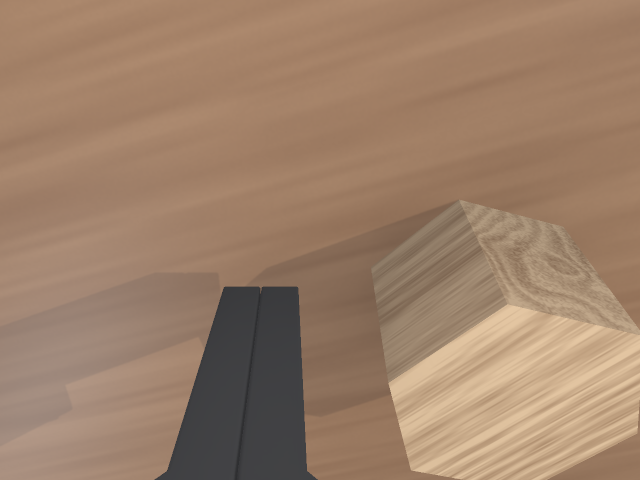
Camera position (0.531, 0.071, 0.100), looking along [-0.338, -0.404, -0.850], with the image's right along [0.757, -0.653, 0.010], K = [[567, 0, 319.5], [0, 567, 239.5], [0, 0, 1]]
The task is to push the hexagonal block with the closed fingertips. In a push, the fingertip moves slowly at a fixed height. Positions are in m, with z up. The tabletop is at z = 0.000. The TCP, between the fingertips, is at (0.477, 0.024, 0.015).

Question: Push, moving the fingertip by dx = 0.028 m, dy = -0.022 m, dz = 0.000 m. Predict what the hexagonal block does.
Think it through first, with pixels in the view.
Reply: The push goes from (262, 318) to (445, 310).
In the view, it goes mostly right.
The center of mass is at (491, 342). Projected to the push's height, it's at (488, 336).
The push's line passes above the center of mass.
Pushing right, above the center of mass, turns it clockwise.
Answer: It slides, and turns clockwise by about 15° (seen from above).
